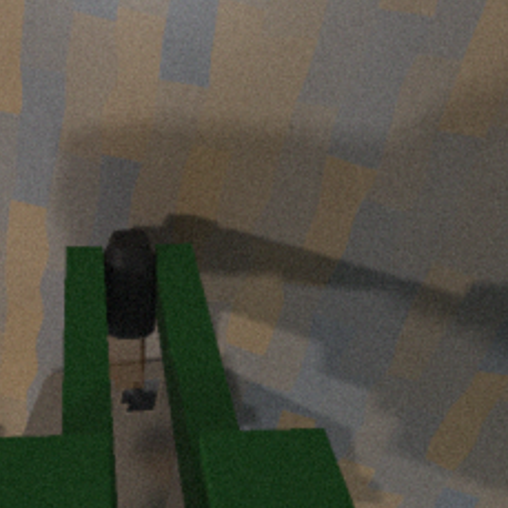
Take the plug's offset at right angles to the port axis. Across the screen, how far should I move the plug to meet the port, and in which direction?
1.8 mm to the right
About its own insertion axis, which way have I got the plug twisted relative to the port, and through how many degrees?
Counterclockwise, through 13 degrees.
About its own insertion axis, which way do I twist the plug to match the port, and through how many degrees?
Clockwise, through 13 degrees.
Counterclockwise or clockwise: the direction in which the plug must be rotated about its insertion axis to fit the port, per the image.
clockwise
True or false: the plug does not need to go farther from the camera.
False
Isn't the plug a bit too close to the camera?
Yes
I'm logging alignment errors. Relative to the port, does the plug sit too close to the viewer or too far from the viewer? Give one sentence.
It sits too close to the viewer.
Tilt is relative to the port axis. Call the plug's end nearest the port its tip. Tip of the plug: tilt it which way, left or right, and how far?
15° to the right
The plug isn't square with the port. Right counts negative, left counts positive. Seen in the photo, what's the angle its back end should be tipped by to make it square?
15°
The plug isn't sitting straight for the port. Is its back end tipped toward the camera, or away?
Toward
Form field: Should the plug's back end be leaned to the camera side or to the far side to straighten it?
The back end should be leaned 5° to the far side.
